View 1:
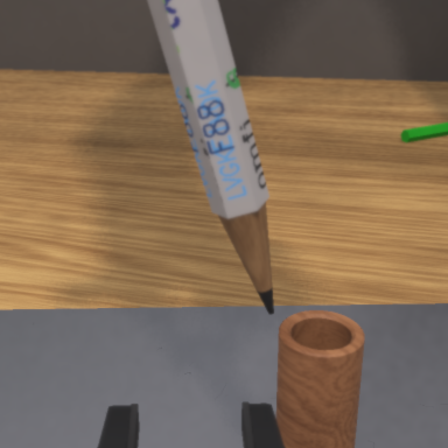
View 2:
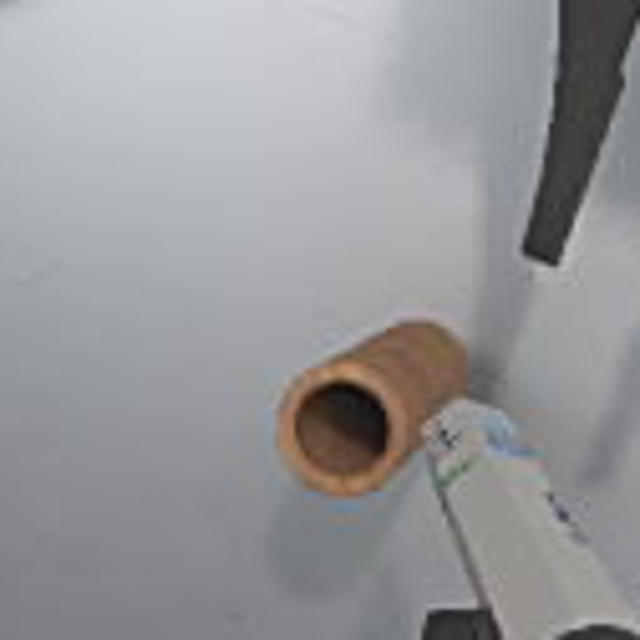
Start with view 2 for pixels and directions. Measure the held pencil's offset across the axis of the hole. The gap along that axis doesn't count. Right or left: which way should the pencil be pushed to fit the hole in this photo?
It should be pushed to the left.

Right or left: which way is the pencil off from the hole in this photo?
It's off to the right.

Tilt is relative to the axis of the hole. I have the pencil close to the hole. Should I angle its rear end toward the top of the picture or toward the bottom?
Top

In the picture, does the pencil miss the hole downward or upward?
It misses upward in the picture.

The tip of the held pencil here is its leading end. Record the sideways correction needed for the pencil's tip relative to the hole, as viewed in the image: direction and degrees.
Right, 13.9°

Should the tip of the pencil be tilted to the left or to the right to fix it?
The tip should be tilted to the right.

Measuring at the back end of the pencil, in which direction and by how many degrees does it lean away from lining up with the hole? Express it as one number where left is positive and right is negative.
-13.9°
